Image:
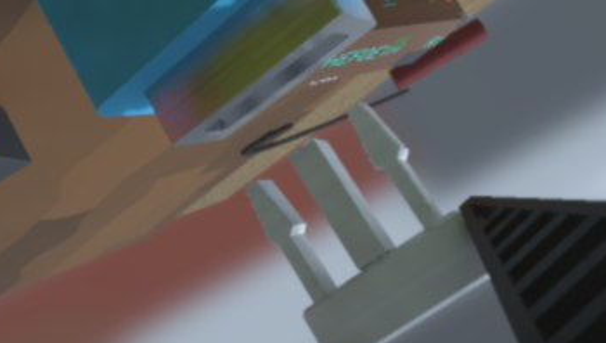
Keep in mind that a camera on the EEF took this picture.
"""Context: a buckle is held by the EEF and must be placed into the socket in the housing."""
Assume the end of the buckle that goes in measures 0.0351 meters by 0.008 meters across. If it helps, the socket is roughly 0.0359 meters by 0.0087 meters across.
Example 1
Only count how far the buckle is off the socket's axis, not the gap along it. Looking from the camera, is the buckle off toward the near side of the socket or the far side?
Far side
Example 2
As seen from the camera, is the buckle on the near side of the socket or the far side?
far
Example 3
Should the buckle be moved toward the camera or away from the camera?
toward the camera
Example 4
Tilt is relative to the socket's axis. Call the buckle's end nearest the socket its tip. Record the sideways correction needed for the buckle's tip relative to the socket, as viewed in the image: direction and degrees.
Right, 2°
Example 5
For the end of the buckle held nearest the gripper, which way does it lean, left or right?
right
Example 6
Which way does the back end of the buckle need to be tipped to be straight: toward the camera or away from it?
The back end needs to be tipped away from the camera.
